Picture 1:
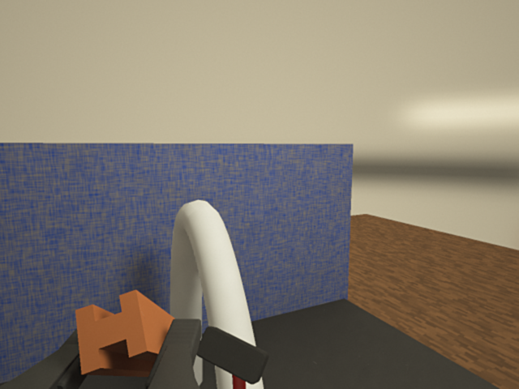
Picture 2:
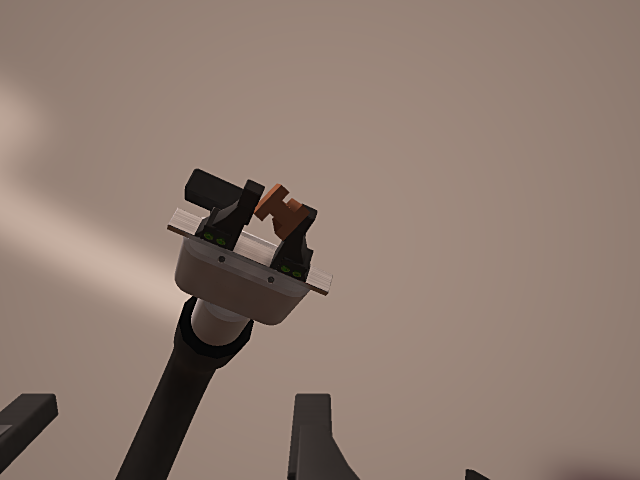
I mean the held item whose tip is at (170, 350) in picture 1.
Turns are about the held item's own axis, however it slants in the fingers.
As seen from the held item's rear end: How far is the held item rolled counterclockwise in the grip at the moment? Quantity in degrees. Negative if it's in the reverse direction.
+19
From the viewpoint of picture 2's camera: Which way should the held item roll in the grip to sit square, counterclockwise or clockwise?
counterclockwise
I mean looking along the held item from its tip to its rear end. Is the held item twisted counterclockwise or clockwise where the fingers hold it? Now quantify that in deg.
clockwise, 19°
